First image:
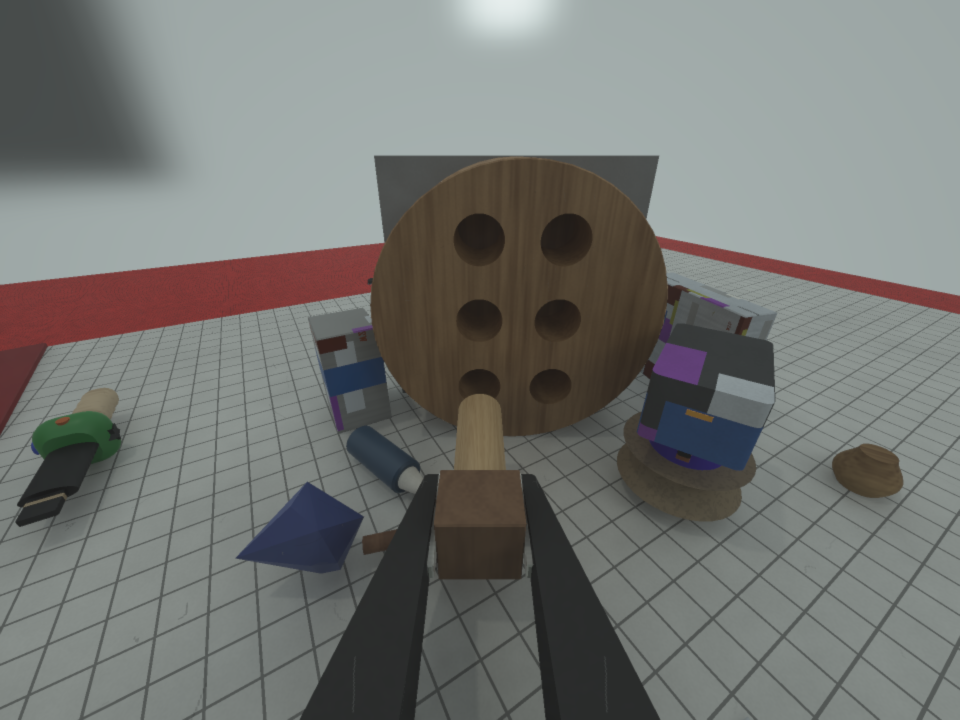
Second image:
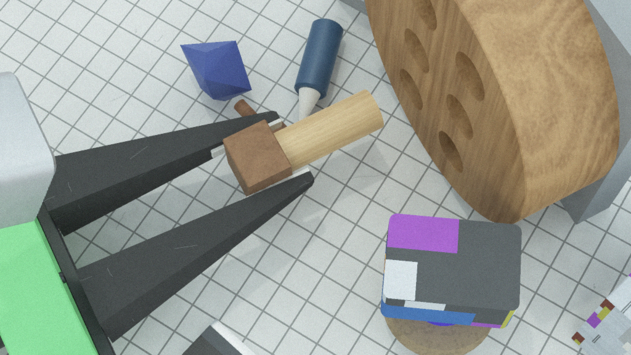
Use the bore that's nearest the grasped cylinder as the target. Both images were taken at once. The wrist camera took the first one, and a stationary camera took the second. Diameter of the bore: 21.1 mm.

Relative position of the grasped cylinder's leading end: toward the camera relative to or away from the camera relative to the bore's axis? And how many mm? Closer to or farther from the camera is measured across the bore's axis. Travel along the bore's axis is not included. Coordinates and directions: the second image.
Away, 0.2 mm
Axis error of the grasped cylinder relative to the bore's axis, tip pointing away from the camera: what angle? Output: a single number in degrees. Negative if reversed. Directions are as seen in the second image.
0
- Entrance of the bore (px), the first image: (479, 387)
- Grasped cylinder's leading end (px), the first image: (479, 411)
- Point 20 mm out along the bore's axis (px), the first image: (479, 411)
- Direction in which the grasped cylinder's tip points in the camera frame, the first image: [0.00, -0.49, 0.87]
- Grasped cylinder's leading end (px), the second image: (373, 108)
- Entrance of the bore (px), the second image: (411, 89)
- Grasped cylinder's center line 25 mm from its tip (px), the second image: (325, 132)
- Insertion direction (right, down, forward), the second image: [0.89, -0.44, 0.16]
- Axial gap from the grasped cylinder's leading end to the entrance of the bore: 19.9 mm
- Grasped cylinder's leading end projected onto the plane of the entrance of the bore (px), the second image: (411, 90)
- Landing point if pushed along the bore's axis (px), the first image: (479, 387)
